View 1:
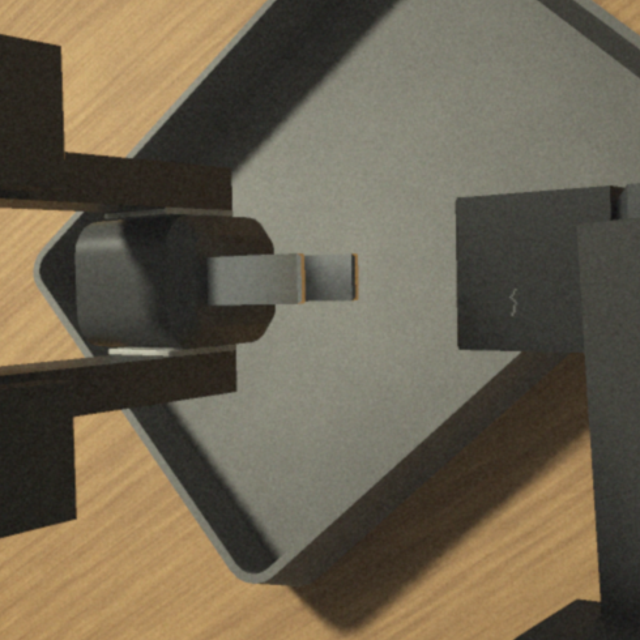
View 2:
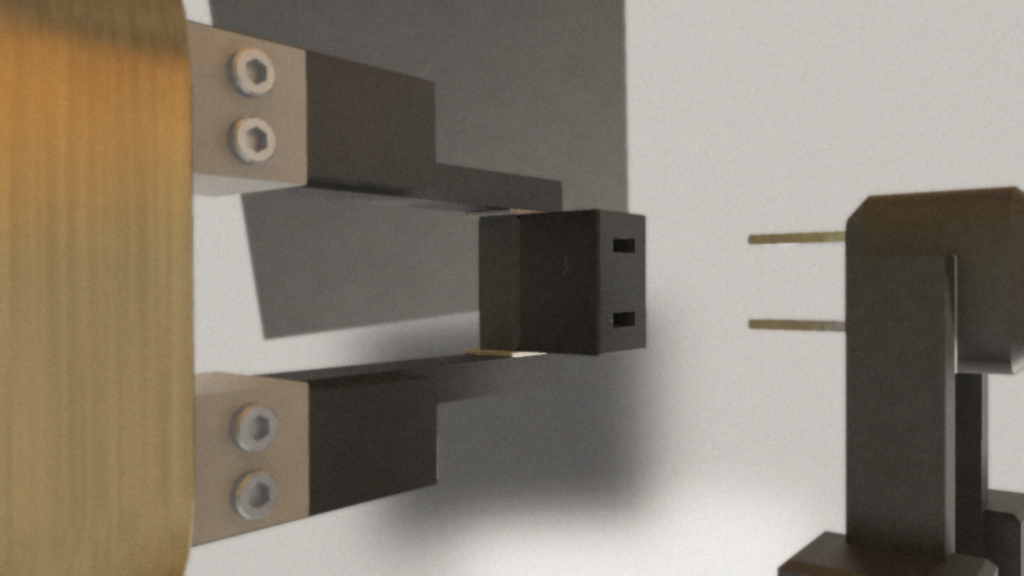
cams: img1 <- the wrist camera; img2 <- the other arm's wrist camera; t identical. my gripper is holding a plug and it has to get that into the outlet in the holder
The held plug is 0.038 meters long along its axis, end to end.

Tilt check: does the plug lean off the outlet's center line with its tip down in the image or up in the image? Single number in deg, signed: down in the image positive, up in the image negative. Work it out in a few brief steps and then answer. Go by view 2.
Tip at (755, 281)
30 mm back along its center line: (975, 280)
If it were straight, that would be at (975, 280)
The difference has a component of 0.0 px up in the image
At about 7.6 px/mm, that's 0.0 / 7.6 = 0.0 mm
Its tail end leans asin(0.0 / 30) = 0° that way
Answer: 0
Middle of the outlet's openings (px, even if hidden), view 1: (502, 272)
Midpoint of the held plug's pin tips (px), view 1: (330, 277)
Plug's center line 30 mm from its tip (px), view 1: (157, 282)
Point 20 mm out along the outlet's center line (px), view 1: (351, 277)
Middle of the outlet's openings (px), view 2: (624, 282)
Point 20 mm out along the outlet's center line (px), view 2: (735, 281)
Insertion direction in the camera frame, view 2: [-0.79, 0.00, 0.61]
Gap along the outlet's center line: 23.1 mm
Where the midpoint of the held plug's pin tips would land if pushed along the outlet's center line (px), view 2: (624, 282)
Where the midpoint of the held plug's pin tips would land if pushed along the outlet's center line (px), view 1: (502, 272)
